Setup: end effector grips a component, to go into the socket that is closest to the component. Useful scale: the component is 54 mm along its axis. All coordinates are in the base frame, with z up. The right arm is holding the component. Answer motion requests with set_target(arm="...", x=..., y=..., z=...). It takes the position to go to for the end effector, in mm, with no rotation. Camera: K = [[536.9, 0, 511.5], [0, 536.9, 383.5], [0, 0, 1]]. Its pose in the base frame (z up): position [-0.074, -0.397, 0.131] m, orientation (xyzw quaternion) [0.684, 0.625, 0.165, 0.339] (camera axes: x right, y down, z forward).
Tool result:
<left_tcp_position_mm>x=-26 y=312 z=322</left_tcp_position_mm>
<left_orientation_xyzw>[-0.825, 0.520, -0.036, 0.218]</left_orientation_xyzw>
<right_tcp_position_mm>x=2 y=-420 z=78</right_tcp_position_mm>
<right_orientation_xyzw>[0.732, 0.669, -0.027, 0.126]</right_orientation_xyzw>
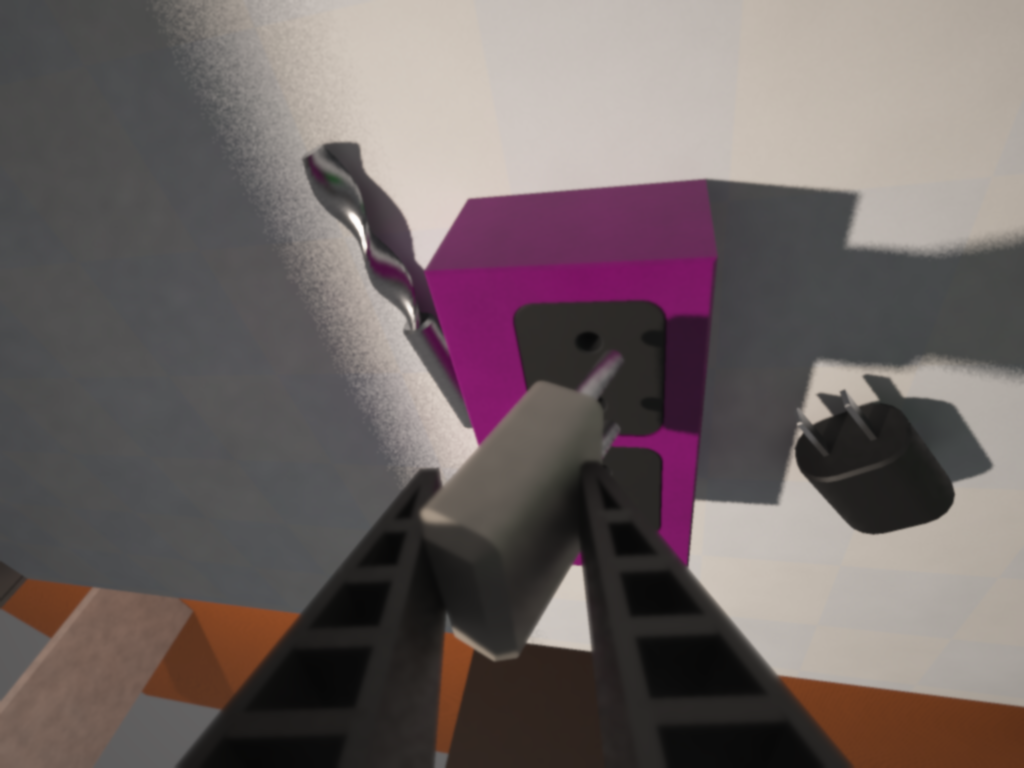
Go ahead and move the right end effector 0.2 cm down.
set_target(arm="right", x=2, y=-420, z=76)
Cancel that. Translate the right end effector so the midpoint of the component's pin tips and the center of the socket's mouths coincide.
set_target(arm="right", x=5, y=-425, z=69)
